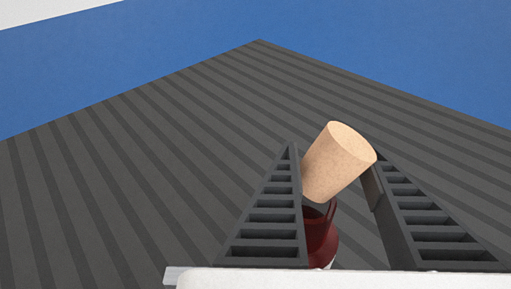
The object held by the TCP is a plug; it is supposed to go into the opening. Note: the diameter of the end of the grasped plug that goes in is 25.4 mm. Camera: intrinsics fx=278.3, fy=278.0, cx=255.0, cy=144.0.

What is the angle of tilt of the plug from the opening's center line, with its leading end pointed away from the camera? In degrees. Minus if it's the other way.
-14
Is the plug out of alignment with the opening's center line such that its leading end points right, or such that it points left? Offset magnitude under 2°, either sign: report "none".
Left
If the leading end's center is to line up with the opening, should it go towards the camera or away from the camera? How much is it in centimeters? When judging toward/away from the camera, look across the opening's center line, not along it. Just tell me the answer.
Away, 0.1 cm
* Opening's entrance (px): (307, 198)
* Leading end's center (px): (310, 185)
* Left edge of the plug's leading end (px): (292, 173)
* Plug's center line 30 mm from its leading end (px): (348, 144)
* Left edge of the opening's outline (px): (284, 193)
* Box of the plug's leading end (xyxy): [292, 168, 328, 203]
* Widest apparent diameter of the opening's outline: 48 px
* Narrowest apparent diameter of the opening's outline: 37 px
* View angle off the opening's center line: 37°
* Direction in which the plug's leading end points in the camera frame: [-0.47, 0.70, 0.54]
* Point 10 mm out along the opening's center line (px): (310, 187)
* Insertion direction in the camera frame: [0.00, 0.73, 0.68]
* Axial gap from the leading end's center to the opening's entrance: 1.3 cm
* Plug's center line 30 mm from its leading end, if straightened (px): (320, 142)
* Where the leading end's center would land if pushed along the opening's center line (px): (307, 200)
